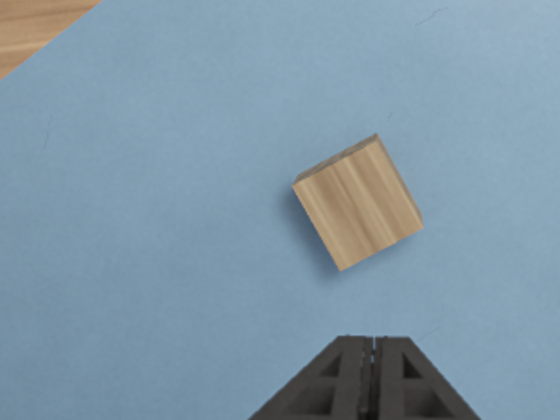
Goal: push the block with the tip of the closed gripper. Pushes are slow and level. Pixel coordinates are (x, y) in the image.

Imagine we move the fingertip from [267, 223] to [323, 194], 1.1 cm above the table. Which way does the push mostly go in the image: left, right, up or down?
right

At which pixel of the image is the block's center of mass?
[359, 200]

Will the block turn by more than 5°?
Yes
